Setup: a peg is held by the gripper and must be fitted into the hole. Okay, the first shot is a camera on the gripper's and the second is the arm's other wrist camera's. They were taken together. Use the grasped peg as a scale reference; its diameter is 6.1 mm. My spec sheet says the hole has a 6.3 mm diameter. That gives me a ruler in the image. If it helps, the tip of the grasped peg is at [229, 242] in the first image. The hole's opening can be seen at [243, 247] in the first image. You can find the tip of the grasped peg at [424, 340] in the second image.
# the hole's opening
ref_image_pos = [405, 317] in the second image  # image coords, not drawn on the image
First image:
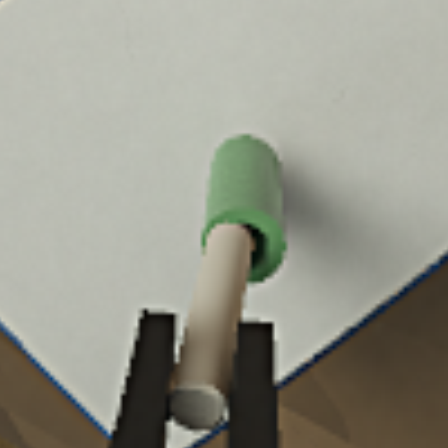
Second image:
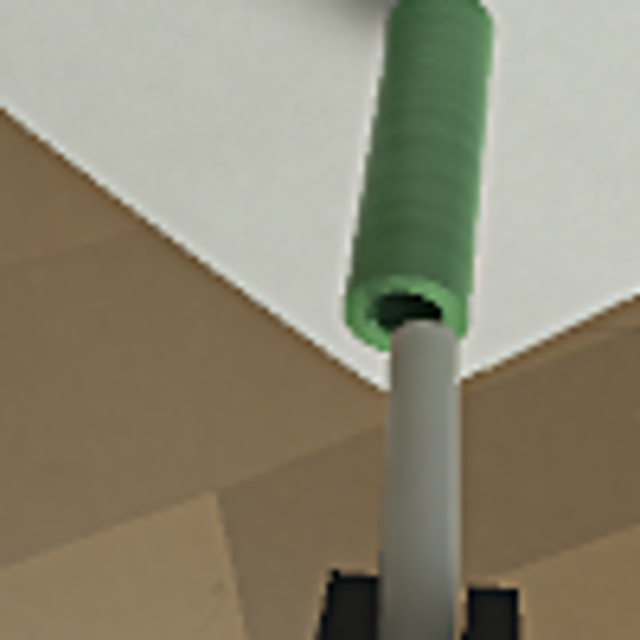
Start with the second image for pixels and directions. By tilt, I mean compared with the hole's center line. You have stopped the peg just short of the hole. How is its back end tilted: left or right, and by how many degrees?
Right, 3°
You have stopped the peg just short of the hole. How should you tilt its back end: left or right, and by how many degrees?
Left, 3°
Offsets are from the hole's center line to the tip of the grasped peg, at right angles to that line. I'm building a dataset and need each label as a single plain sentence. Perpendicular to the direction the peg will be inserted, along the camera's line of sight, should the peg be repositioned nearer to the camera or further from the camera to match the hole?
It should be repositioned nearer to the camera.
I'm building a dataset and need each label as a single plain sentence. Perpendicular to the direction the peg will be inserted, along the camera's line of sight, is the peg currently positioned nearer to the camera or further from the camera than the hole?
It is positioned further from the camera.
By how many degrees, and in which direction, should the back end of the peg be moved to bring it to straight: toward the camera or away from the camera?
6°, away from the camera
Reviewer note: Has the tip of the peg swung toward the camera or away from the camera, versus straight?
The tip has swung 6° away from the camera.
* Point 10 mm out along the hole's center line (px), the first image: [242, 273]
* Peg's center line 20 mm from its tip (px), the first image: [215, 312]
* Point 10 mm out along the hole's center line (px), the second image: [394, 409]
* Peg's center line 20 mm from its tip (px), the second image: [419, 520]
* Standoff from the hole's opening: 0.15 cm
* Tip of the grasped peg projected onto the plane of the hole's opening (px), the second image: [426, 327]
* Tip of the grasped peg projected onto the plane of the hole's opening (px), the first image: [230, 238]
